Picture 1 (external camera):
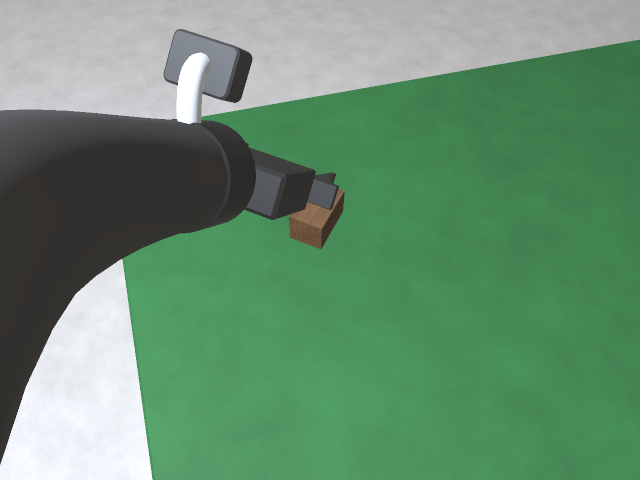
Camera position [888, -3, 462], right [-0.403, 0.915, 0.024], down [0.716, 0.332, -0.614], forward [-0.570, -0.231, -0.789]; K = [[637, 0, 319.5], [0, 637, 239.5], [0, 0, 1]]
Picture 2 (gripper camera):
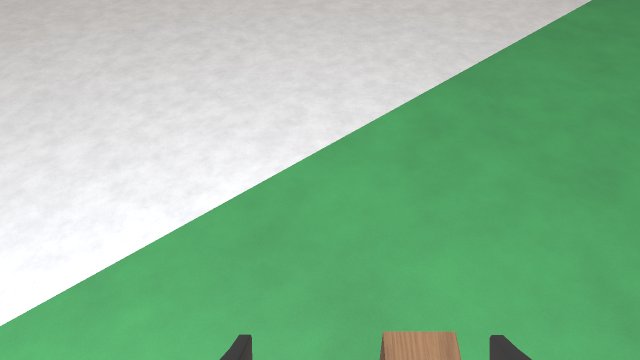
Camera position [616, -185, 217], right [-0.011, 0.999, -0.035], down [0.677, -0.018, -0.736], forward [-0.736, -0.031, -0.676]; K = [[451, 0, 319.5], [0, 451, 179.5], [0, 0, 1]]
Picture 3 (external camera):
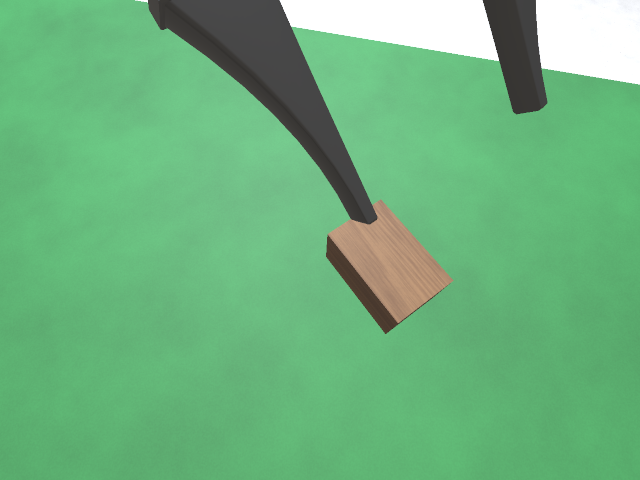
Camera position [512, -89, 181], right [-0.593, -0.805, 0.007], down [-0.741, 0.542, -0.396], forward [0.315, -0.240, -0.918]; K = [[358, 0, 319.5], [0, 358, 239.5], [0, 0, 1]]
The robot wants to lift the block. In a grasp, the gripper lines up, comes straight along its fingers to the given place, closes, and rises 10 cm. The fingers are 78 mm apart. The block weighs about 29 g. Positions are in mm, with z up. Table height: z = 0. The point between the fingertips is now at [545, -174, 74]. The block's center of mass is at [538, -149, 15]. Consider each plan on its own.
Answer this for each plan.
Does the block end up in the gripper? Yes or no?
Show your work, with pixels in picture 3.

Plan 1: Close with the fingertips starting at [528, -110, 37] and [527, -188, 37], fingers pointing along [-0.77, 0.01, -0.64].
Open fingertips: [335, 323] and [474, 221]
Their height above the table: 37 mm
Way in: clear.
Between the pads: nothing. They close 4 mm to the side of it.
Answer: No

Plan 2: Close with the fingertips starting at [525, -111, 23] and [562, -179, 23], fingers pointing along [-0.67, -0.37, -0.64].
Open fingertips: [340, 334] and [401, 193]
Their height above the table: 23 mm
Way in: clear.
The fingers overlap it by 18 mm from their tips.
Width at the pads: 40 mm
Once gripped, the pads press on it about 5° from head-on.
Weight: about 29 g
Center of mass: [383, 267]
The pads can hold that.
Answer: Yes

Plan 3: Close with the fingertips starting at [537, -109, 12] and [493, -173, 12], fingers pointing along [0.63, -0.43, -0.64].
Open fingertips: [319, 319] and [483, 314]
Their height above the table: 12 mm
Way in: clear.
The fingers overlap it by 12 mm from their tips.
They meet a corner or a slope.
That's too steep for friction to hold.
Answer: No
